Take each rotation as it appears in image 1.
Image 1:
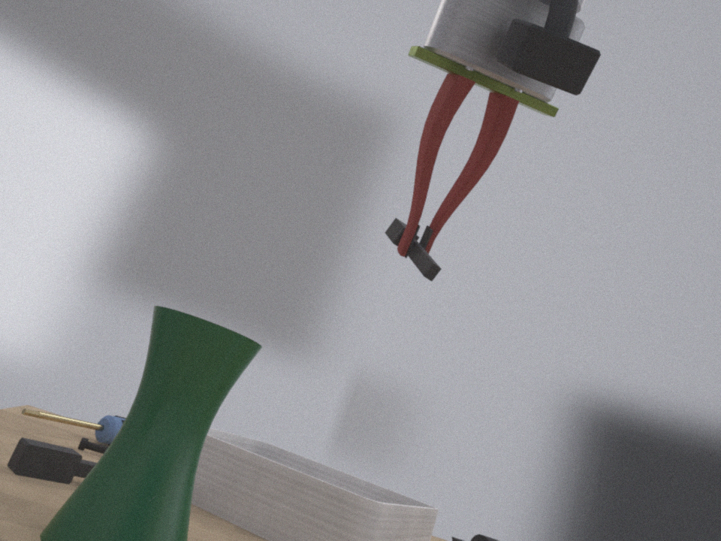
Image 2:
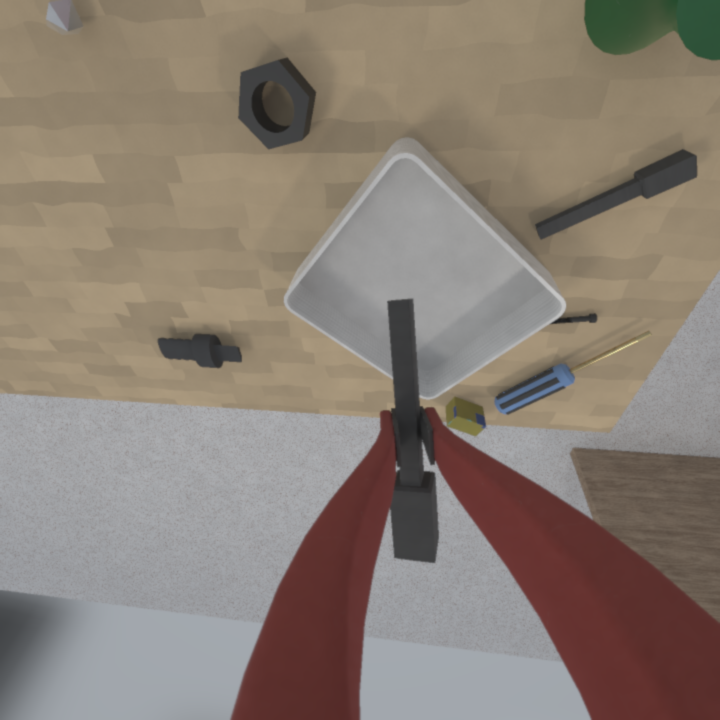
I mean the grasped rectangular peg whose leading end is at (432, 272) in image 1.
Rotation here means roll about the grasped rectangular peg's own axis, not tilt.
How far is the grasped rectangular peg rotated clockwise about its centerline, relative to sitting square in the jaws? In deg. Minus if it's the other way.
+14

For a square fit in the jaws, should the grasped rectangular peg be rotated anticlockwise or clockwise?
Anticlockwise
